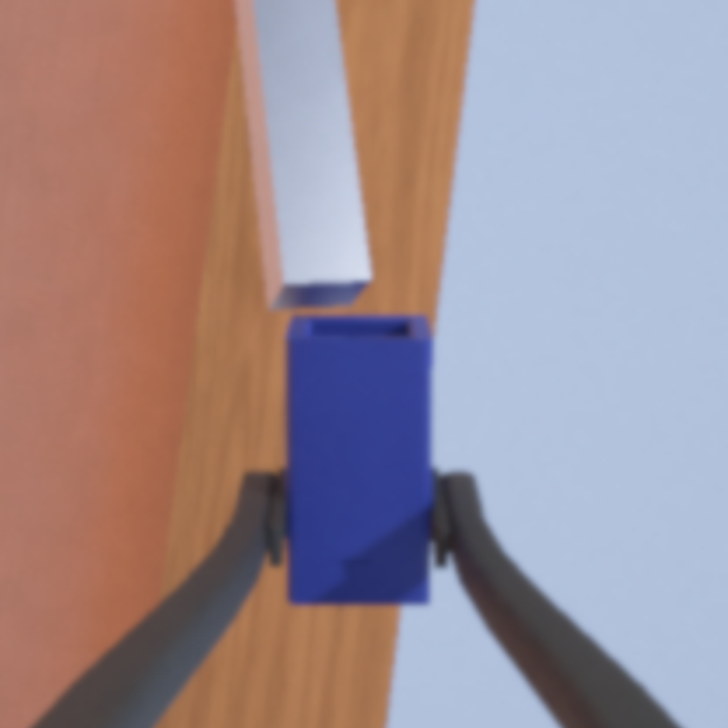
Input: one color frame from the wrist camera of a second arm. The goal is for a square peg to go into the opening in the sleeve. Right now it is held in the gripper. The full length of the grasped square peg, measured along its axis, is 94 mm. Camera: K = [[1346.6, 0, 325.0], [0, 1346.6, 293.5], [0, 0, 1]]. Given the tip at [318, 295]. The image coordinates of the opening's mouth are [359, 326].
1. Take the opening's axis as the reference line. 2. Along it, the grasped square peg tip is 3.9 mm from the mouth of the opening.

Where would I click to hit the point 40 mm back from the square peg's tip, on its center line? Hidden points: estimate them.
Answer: [289, 44]
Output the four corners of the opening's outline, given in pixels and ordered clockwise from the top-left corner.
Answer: [310, 317], [407, 318], [411, 336], [306, 335]
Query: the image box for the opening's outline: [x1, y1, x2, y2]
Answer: [306, 317, 411, 336]
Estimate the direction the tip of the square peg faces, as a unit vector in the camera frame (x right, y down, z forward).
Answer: [0.11, 0.95, -0.29]
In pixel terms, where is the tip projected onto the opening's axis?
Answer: [359, 299]
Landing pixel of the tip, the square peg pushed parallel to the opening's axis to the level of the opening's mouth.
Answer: [318, 322]
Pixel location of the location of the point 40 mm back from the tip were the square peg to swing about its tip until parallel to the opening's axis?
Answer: [318, 10]
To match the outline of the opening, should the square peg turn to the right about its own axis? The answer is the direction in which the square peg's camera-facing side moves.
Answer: no
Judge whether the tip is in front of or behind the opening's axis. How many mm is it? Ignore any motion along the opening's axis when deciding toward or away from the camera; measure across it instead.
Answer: Can't tell exactly from this view: somewhere between 0.0 mm and 12.0 mm behind. I'd look again from closer, or from another side.
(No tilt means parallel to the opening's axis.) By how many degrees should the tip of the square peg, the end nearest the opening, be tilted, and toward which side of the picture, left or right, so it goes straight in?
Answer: 6.7° to the left
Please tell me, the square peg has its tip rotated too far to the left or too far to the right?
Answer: Too far to the right.
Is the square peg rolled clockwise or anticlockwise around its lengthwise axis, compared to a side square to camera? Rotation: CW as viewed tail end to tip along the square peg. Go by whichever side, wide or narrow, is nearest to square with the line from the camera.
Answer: anticlockwise
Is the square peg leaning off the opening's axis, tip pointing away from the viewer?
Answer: no
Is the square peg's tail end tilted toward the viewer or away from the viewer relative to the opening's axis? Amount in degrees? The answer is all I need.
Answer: away, 25.7 degrees
